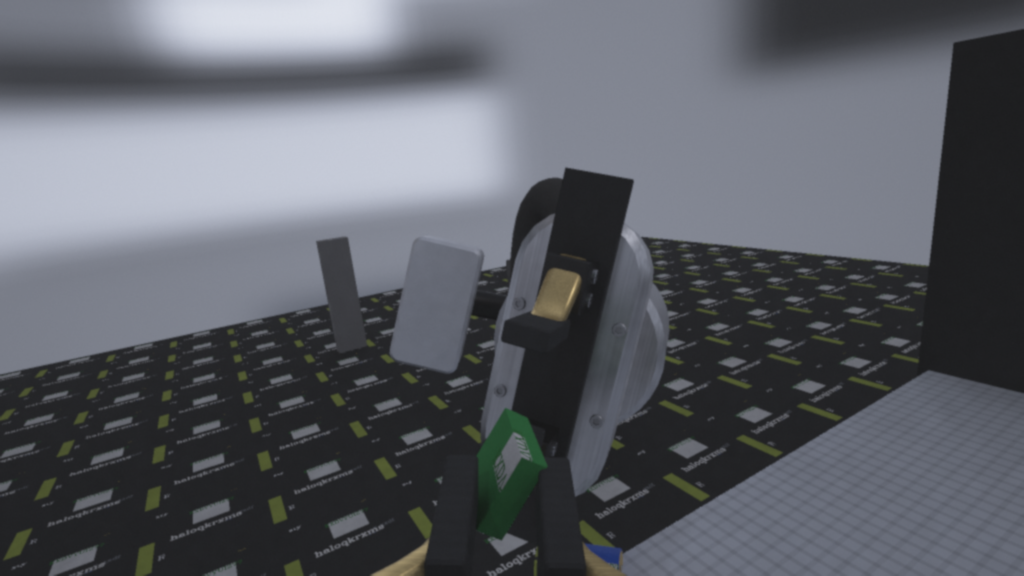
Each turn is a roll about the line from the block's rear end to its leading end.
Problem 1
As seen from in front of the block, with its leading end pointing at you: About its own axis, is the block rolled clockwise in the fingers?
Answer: No

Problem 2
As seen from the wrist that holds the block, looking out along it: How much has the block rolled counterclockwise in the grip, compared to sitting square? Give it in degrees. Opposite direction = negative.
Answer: -29

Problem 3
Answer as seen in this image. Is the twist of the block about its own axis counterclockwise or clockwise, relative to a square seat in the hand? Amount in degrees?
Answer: Clockwise, 29°
